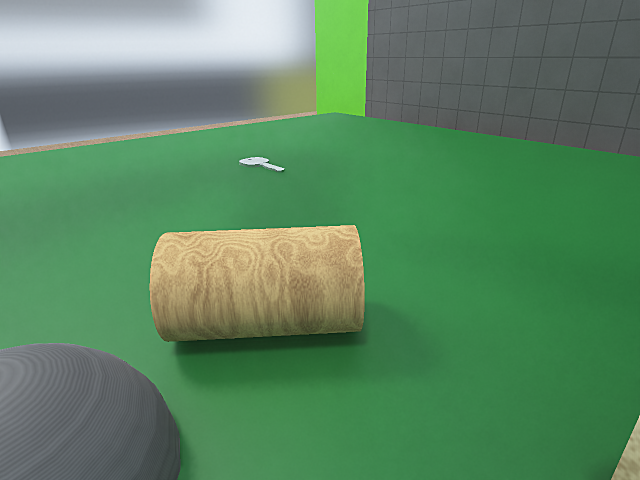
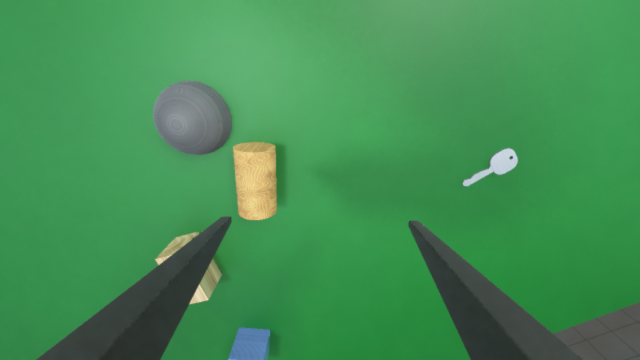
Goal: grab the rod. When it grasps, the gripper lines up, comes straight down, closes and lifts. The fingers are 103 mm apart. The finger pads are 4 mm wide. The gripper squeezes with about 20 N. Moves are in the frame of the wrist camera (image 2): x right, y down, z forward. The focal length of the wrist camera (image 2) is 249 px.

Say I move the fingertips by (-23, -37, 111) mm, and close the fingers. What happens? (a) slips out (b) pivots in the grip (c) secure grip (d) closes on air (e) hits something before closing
e
